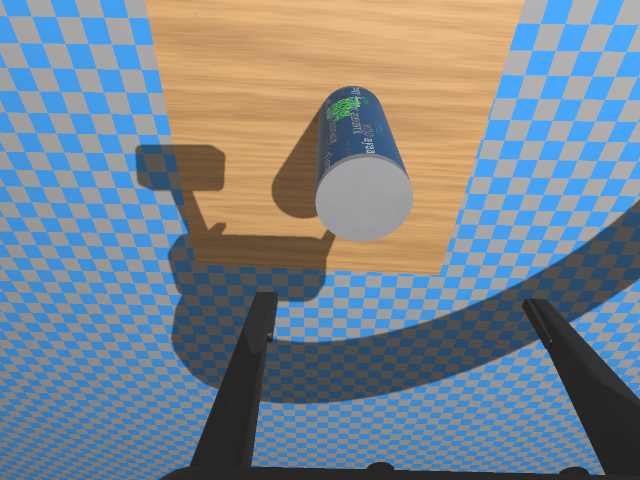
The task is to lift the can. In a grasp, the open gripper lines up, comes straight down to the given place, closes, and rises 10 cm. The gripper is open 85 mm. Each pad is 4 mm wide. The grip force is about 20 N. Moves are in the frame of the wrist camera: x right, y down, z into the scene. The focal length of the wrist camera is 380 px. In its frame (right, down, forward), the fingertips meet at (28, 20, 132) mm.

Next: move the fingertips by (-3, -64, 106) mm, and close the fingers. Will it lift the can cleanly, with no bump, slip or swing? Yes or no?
Yes

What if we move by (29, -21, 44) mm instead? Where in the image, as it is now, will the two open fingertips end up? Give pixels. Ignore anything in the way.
(351, 236) and (535, 241)

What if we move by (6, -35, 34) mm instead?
(299, 203) and (494, 208)

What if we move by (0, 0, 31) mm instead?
(286, 284) and (484, 289)

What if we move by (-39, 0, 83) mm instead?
(224, 274) and (374, 277)

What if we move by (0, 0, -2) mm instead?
(277, 296) and (525, 302)

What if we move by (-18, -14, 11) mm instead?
(233, 253) and (460, 258)

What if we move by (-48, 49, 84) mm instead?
(210, 359) and (359, 362)
